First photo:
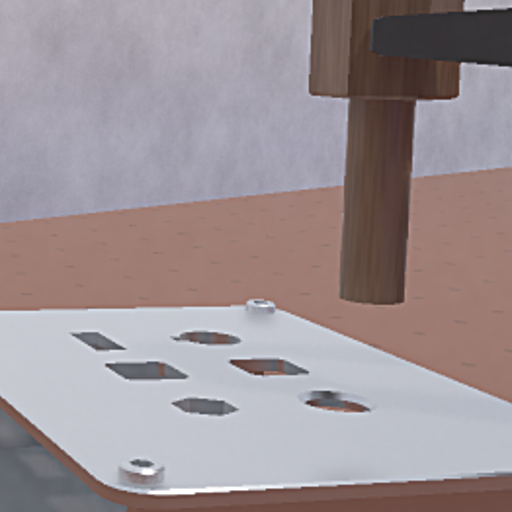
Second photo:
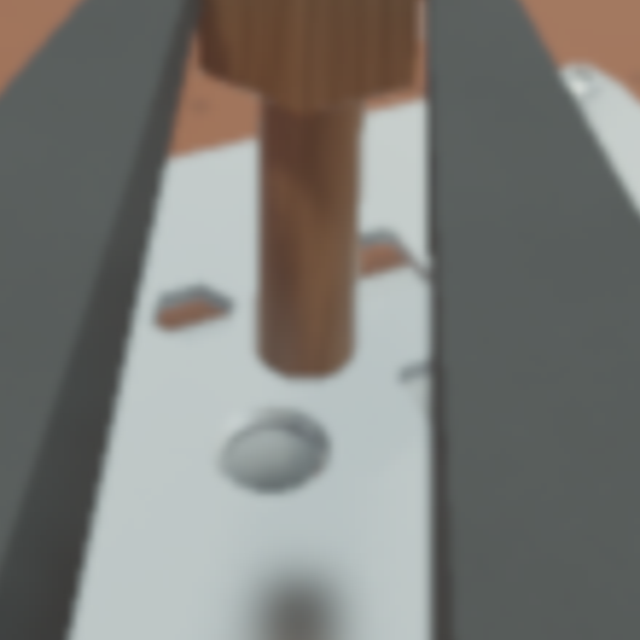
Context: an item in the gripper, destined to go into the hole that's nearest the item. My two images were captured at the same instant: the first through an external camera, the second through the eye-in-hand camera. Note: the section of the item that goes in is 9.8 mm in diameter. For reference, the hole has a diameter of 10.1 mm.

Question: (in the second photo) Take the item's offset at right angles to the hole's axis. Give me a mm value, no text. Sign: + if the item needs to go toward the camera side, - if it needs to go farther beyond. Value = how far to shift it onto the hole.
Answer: -4.3
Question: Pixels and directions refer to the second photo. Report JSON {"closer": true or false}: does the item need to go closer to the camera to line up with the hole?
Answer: {"closer": false}
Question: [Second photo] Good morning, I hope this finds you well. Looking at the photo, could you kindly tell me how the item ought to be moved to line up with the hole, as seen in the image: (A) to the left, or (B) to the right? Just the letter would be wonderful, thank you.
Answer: A
